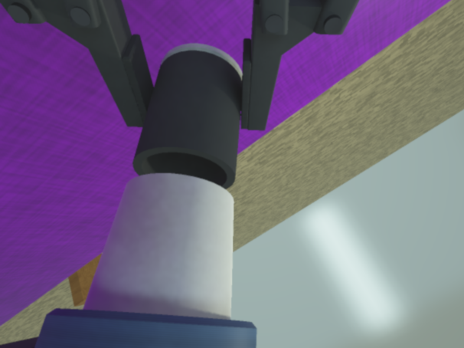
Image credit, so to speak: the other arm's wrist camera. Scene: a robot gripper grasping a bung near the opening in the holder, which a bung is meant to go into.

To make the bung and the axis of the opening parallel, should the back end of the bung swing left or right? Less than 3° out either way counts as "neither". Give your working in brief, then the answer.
Leading end at (181, 197)
20 mm back along its center line: (164, 288)
If it were straight, that would be at (164, 288)
The difference has a component of 0.0 px left
At about 4.99 px/mm, that's 0.0 / 4.99 = 0.0 mm
Its back end leans asin(0.0 / 20) = 0° that way
Answer: neither

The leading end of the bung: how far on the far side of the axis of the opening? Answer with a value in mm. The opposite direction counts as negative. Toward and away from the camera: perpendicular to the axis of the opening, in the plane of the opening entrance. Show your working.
Leading end at (181, 197), opening at (185, 174)
Gap along the axis ≈ 16.4 mm
Pushed straight in, it lands at (191, 140)
Its miss has a component of 34.0 px closer to the camera
Scale that way ≈ 1.62 px/mm
Offset = 34.0 / 1.62 = 21.0 mm
Answer: -21.0
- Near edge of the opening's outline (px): (188, 153)
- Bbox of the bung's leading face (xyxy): [125, 173, 233, 215]
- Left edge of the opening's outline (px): (141, 167)
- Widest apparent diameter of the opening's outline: 86 px
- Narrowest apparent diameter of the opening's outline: 37 px
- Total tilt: 0°
